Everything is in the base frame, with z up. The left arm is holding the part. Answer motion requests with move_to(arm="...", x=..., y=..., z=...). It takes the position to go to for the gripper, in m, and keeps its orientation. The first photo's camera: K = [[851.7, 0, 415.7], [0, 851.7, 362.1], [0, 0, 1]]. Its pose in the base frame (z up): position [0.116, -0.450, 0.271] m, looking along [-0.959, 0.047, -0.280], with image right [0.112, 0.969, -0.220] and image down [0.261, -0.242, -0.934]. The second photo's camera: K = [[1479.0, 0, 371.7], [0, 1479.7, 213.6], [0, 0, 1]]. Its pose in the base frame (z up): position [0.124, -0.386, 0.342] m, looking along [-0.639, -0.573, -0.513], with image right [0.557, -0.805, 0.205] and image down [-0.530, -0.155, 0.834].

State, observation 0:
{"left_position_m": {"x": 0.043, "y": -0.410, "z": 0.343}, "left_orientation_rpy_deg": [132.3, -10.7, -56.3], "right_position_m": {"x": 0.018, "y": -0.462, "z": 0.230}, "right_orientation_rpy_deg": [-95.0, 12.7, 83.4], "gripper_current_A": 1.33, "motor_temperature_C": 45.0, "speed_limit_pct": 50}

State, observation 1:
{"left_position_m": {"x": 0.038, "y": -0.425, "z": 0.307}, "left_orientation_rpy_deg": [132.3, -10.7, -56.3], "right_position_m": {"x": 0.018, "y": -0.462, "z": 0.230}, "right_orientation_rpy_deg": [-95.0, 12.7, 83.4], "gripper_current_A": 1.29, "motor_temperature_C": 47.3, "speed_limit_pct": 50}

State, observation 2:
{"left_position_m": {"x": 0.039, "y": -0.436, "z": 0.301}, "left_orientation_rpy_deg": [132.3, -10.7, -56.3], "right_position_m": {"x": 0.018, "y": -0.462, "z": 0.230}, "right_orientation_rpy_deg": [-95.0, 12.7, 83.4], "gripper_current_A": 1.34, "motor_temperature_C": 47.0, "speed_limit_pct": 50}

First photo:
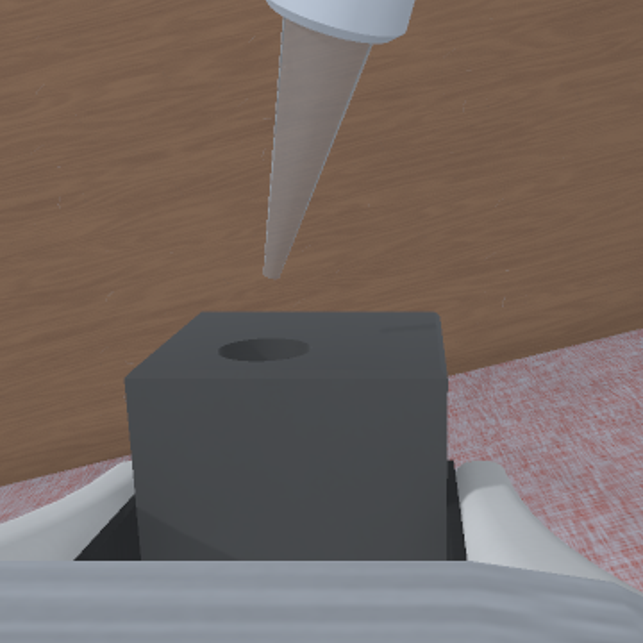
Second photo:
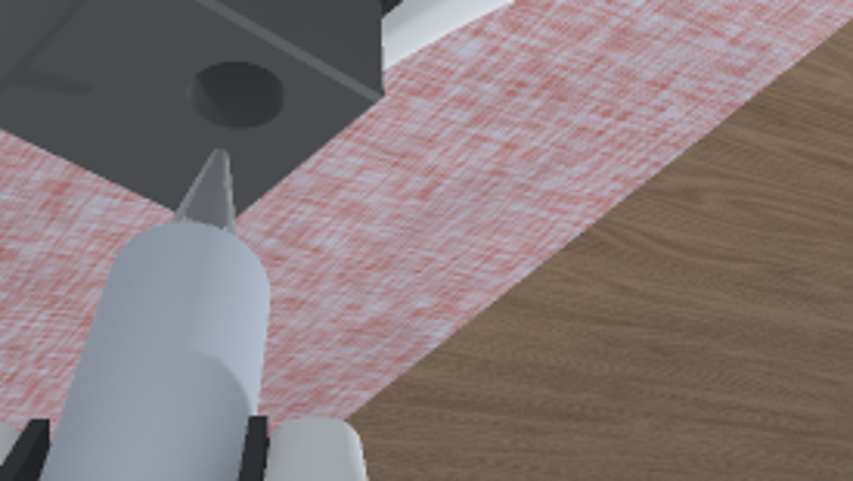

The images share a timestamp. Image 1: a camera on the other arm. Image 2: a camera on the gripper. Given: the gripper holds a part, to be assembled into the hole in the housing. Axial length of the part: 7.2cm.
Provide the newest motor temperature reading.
47.0 C
